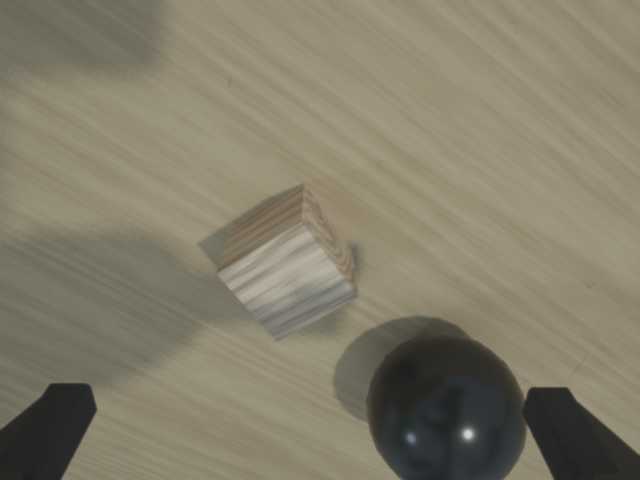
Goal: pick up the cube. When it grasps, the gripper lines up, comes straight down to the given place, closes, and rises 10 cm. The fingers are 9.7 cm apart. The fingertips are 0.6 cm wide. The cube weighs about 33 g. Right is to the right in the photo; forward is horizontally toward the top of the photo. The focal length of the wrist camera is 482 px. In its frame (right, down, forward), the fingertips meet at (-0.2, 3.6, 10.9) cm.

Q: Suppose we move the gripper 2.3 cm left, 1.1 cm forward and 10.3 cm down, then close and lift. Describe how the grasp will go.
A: It slips out as the fingers close.

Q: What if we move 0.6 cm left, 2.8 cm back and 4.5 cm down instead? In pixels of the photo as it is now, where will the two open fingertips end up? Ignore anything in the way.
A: (150, 359) and (439, 361)

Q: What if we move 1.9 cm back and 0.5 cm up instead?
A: (103, 473) and (517, 475)

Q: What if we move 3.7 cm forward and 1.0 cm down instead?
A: (77, 227) and (539, 233)

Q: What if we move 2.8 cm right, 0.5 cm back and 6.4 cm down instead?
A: (253, 268) and (531, 272)

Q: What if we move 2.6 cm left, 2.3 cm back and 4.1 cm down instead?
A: (81, 353) and (381, 355)

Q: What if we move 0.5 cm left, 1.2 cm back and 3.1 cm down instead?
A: (130, 346) and (459, 349)

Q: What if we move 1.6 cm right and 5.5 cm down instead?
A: (213, 270) and (508, 273)
